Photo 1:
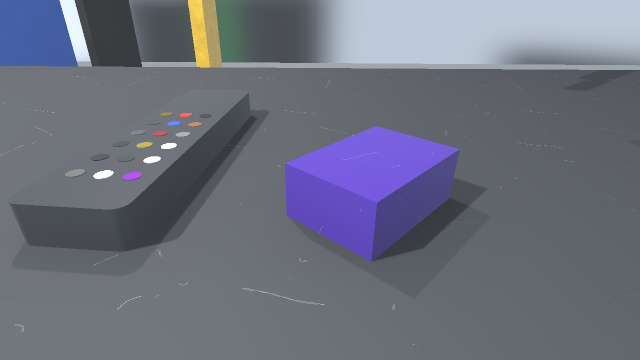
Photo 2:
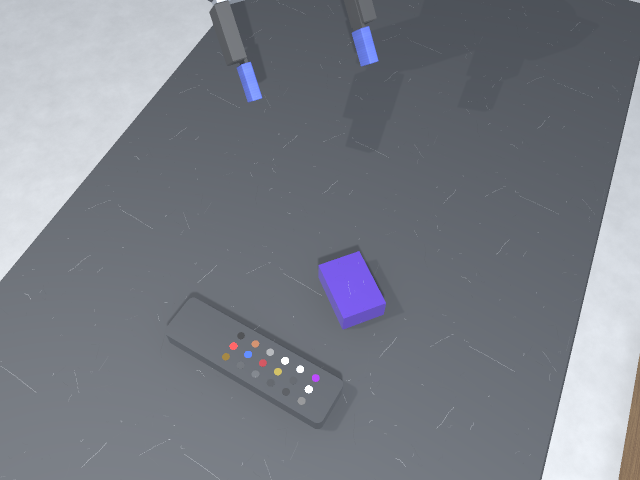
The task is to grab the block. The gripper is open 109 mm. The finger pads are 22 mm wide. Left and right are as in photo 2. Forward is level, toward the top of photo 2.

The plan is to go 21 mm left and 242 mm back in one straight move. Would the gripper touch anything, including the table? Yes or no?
No
